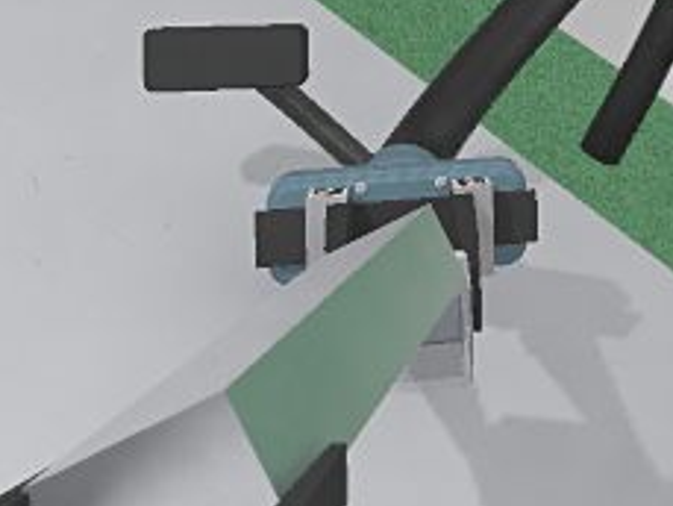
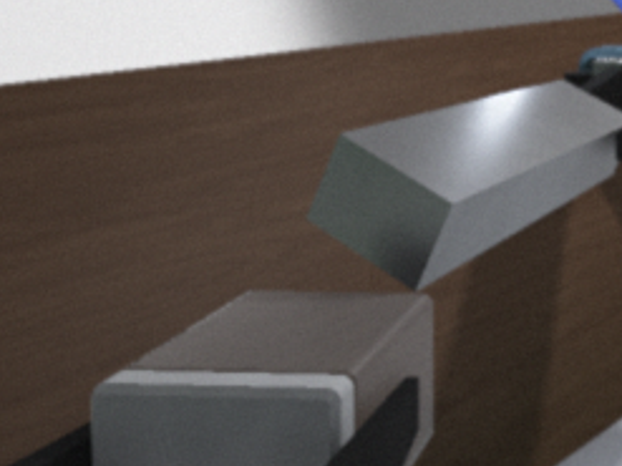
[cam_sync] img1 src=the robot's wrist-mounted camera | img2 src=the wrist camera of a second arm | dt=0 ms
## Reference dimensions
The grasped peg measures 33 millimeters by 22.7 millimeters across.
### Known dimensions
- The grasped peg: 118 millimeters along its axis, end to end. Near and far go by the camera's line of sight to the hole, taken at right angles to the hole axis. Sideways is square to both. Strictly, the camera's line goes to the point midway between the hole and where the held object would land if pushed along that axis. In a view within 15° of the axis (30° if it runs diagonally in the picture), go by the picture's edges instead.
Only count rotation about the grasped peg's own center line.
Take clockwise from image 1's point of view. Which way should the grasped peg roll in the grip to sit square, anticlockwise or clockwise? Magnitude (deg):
25° clockwise
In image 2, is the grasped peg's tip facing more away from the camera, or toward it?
Toward
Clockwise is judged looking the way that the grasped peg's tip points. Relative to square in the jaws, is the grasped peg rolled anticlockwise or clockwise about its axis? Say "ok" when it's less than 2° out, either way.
Anticlockwise
